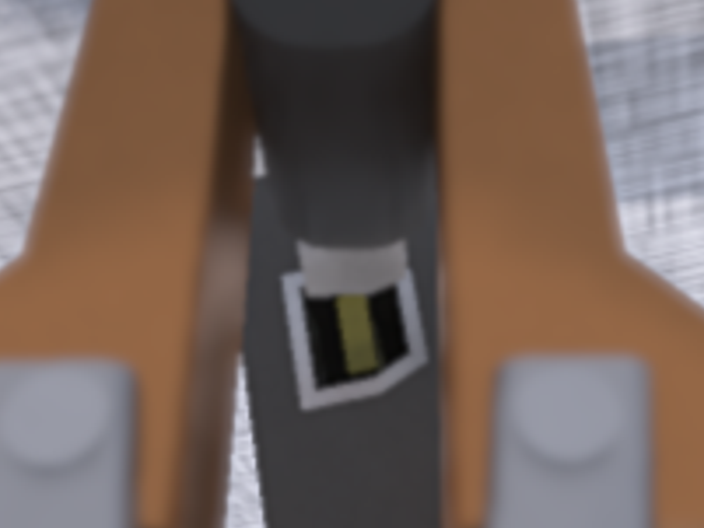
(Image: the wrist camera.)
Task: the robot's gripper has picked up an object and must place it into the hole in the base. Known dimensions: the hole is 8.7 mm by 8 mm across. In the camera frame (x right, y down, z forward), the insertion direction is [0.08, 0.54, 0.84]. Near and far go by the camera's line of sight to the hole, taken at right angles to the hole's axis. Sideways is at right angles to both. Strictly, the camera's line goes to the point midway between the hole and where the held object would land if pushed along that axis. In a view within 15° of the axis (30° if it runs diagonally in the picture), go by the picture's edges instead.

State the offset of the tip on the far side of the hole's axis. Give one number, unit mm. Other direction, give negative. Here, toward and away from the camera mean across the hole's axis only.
1

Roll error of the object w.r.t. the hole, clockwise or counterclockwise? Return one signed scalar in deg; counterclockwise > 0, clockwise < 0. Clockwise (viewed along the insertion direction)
-10

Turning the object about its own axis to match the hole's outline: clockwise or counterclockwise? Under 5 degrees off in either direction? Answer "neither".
Counterclockwise

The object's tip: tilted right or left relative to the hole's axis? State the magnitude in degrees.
Left, 5 degrees

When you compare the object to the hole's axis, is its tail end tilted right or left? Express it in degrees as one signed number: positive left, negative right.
-5
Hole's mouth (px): [355, 328]
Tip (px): [356, 243]
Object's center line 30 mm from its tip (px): [343, 70]
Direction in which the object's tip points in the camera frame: [-0.01, 0.55, 0.84]

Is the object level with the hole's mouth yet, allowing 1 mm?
No
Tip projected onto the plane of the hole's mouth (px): [376, 300]
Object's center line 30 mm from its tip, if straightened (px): [299, 74]
